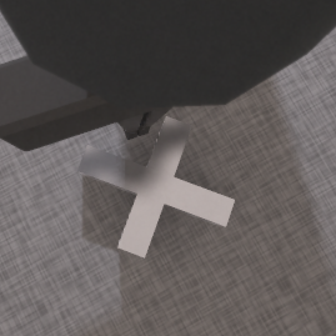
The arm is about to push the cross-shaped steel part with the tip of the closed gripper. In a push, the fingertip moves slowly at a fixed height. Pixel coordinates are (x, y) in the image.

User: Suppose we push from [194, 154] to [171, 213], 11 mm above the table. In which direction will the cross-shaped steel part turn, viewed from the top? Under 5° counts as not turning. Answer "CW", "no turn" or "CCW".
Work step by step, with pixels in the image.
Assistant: In the image, it goes mostly down.
The center of mass is at [153, 186].
The push's line passes right of the center of mass.
Pushing down, right of the center of mass, turns it clockwise.
Answer: CW
